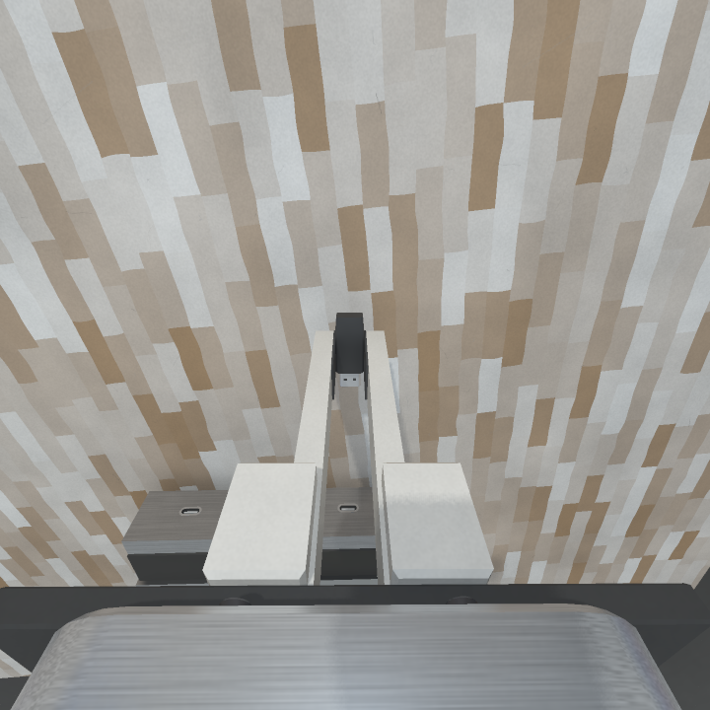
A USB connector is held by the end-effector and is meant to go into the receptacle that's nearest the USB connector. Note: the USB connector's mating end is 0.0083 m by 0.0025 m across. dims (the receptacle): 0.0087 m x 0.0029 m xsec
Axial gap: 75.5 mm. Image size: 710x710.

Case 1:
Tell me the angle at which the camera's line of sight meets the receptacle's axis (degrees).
37
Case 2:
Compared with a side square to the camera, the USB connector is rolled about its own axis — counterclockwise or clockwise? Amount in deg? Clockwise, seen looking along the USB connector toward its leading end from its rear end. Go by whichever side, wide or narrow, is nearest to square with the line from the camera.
0°
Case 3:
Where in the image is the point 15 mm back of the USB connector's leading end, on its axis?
[349, 351]
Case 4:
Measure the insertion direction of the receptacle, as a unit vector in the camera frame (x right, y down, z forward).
[-0.01, 0.87, 0.50]
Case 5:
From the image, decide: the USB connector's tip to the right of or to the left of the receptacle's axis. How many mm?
0.7 mm right
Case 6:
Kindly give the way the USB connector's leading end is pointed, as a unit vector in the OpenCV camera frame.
[0.00, 0.93, 0.38]
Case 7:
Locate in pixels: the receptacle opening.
[348, 507]
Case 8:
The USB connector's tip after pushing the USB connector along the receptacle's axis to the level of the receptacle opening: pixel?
[349, 507]
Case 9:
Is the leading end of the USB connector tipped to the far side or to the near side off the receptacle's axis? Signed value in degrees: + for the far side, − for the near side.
-8
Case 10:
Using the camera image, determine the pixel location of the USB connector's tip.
[350, 385]
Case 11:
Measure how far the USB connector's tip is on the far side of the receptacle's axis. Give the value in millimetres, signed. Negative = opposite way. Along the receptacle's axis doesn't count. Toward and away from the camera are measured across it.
0.0
